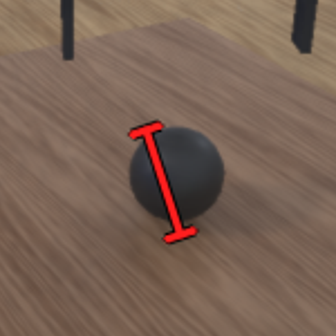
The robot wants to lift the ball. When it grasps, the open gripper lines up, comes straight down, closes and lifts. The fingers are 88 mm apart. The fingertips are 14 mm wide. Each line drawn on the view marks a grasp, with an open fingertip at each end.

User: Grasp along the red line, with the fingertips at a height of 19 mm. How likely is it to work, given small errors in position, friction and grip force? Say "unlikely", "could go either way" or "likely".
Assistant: likely
